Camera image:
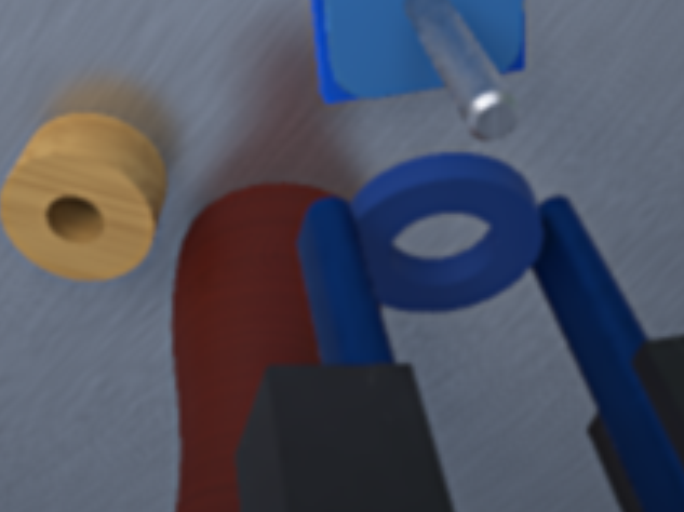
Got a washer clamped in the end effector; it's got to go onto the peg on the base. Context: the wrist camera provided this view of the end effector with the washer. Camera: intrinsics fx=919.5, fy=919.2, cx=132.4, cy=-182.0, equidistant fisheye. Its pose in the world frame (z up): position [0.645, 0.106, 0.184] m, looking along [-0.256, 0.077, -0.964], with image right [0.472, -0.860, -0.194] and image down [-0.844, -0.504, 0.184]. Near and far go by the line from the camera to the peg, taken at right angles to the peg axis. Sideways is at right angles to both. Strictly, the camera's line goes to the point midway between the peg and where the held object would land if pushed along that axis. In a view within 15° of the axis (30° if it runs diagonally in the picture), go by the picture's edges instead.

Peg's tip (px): (495, 120)
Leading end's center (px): (440, 223)
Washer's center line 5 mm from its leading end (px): (442, 246)
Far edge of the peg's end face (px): (502, 135)
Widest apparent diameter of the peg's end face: 41 px
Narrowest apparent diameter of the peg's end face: 33 px
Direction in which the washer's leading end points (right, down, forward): [0.17, -0.35, 0.92]
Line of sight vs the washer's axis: 46°
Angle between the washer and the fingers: 10°
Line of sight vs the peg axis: 34°
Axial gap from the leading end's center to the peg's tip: 25.5 mm
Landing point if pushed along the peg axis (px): (408, 142)
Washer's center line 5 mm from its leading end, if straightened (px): (447, 241)

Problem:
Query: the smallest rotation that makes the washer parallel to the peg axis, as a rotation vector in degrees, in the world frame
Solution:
[0, 12, 1]

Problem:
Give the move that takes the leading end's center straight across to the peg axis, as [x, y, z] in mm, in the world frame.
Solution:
[10.7, -11.8, -1.9]

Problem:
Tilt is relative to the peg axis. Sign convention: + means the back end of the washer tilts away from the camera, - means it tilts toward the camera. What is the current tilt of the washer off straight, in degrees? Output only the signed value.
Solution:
+7

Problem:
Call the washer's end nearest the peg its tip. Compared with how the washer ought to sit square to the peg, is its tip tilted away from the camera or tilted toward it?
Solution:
Toward it

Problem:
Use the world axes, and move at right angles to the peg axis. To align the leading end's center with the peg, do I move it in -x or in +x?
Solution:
+x

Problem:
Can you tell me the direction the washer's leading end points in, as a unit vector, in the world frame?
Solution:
[0.14, 0.10, -0.98]

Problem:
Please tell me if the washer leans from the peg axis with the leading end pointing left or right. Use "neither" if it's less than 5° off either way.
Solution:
Right
